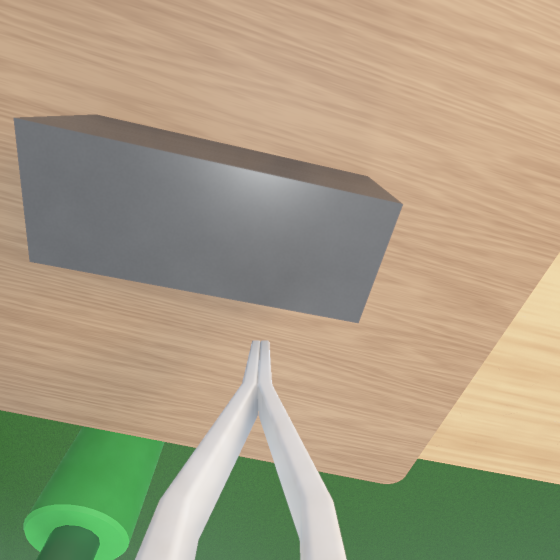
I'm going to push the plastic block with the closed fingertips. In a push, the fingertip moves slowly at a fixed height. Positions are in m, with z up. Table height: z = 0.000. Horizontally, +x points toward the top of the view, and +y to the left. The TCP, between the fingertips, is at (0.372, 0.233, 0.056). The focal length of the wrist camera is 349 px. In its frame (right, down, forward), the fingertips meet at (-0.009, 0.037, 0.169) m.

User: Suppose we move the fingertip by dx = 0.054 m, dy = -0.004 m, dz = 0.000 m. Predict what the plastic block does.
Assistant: It slides, and turns counterclockwise by about 20° (seen from above).

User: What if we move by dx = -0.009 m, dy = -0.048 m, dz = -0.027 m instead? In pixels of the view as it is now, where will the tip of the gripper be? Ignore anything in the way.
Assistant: (349, 338)

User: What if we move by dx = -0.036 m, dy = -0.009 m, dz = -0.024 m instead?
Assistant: (280, 379)

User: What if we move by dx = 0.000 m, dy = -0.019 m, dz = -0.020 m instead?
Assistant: (298, 332)

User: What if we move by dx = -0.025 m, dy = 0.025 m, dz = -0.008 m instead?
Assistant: (215, 384)

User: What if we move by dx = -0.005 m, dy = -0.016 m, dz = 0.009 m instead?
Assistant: (295, 378)

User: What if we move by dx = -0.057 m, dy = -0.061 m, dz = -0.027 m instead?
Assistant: (363, 401)

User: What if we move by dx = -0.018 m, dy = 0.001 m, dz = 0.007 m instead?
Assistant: (259, 395)
